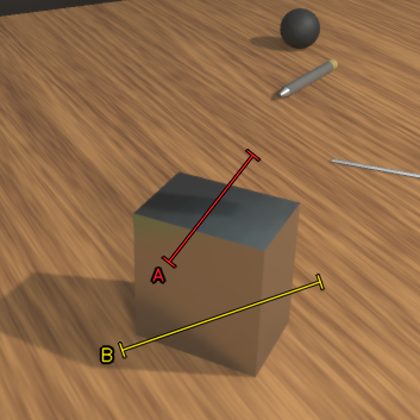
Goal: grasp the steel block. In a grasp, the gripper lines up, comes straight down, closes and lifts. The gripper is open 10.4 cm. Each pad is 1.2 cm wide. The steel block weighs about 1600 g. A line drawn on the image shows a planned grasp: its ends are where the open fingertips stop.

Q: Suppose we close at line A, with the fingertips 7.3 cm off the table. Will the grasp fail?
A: Yes
